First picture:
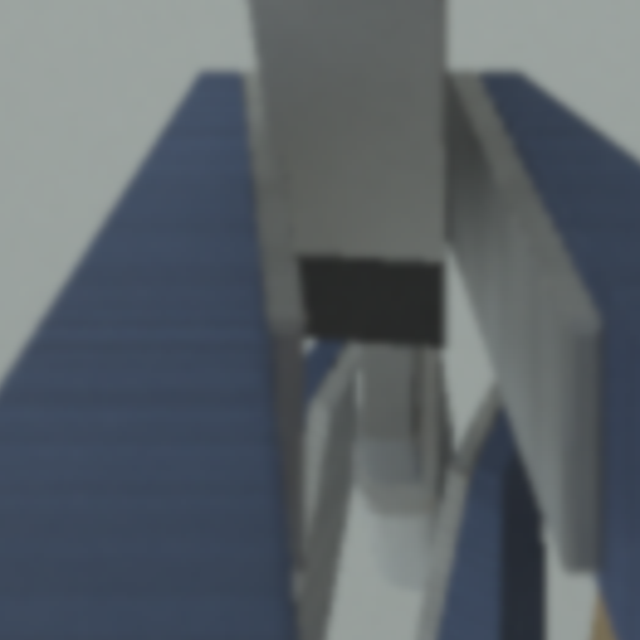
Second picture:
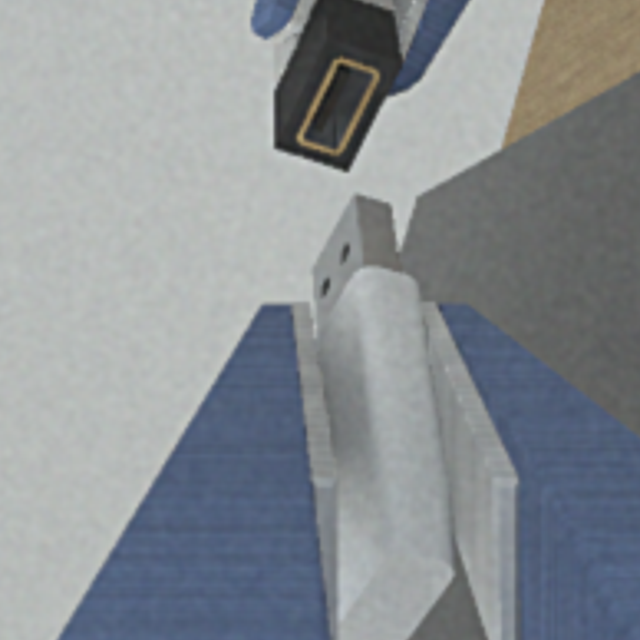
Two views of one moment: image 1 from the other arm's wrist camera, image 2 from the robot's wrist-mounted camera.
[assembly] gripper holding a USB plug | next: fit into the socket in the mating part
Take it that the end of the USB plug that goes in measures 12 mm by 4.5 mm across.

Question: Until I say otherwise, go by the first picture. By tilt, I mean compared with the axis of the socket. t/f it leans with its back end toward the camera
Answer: false
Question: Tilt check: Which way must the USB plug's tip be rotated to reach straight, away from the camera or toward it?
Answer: The tip must be rotated 4° away from the camera.
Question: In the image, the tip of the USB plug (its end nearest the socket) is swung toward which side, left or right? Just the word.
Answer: left
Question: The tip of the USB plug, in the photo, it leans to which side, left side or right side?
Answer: left
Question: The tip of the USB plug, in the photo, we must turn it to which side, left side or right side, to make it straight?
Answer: right
